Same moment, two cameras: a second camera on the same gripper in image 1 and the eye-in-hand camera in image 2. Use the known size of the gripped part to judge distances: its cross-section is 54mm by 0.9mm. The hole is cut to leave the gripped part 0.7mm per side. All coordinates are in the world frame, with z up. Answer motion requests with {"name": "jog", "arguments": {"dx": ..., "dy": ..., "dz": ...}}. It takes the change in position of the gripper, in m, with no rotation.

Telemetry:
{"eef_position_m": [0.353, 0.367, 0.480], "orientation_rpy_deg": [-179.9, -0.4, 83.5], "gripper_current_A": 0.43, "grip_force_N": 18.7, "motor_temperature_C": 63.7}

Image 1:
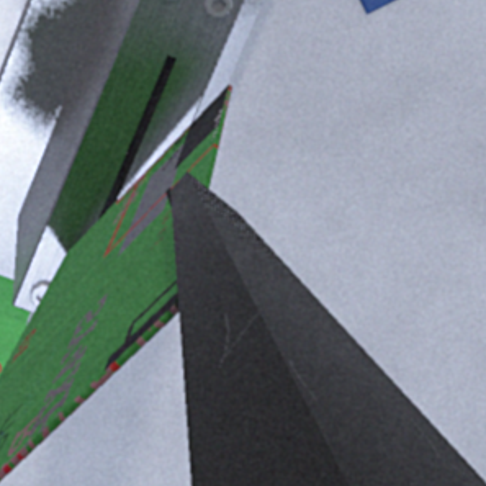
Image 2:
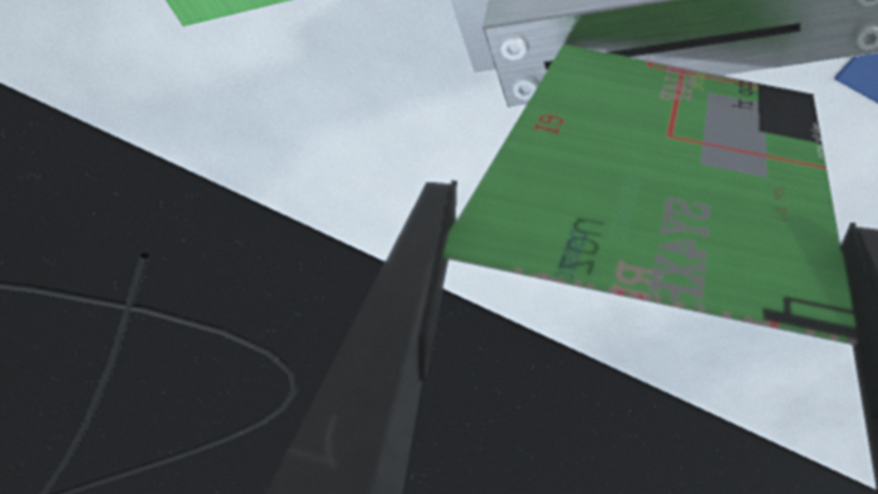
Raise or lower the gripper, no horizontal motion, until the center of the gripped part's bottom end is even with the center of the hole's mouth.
{"name": "jog", "arguments": {"dx": 0.000, "dy": 0.000, "dz": -0.005}}
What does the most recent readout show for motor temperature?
63.7 C
